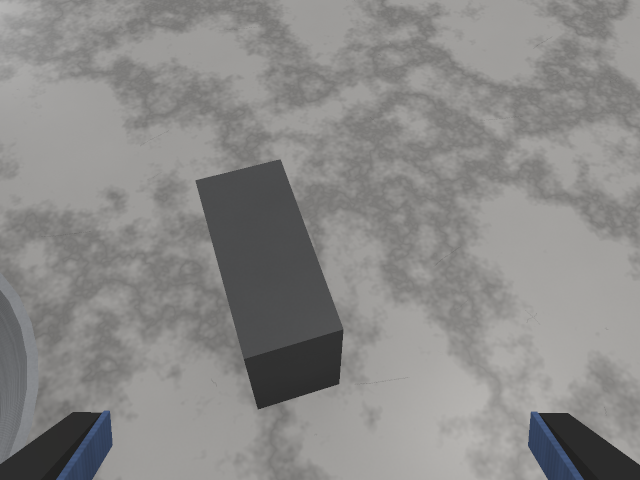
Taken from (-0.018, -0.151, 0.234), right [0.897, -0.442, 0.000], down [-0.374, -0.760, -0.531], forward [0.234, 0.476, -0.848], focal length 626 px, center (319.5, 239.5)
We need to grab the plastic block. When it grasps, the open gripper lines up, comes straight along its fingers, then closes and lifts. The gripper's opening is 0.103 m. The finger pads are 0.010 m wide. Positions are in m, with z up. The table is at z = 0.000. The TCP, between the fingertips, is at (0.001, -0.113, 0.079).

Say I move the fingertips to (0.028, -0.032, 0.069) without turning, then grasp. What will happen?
The fingers miss it, and close on air.
